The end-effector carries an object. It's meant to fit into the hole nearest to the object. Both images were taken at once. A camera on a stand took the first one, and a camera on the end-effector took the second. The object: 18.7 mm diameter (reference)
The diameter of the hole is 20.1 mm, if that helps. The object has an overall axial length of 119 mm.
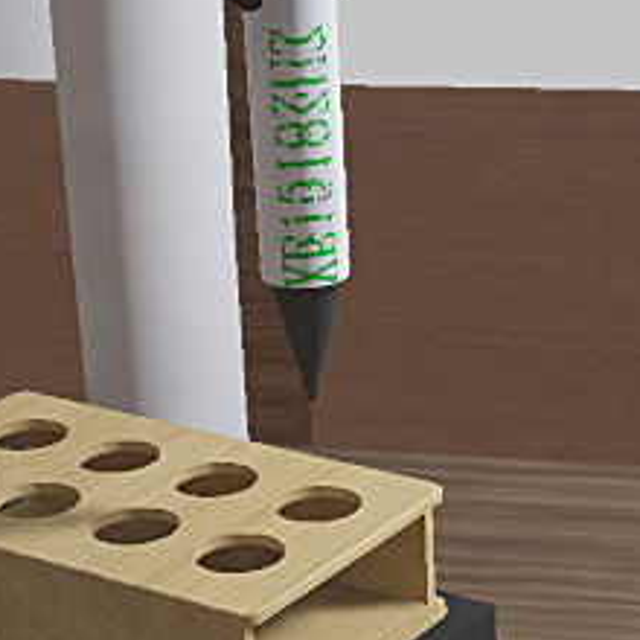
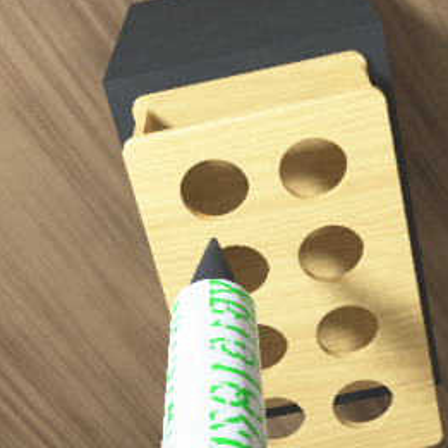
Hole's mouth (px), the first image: [317, 504]
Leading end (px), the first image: [312, 399]
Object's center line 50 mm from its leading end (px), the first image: [299, 173]
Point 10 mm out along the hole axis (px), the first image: [315, 462]
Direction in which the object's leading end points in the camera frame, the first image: [0.05, 0.88, 0.47]
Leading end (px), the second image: [213, 240]
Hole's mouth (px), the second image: [214, 190]
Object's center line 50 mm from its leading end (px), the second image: [214, 389]
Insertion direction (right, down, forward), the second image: [-0.03, -0.32, 0.95]
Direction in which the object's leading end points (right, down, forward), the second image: [-0.03, -0.32, 0.95]
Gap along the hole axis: 24.8 mm
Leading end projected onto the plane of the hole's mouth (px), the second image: [213, 190]
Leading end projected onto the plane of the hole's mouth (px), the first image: [318, 503]
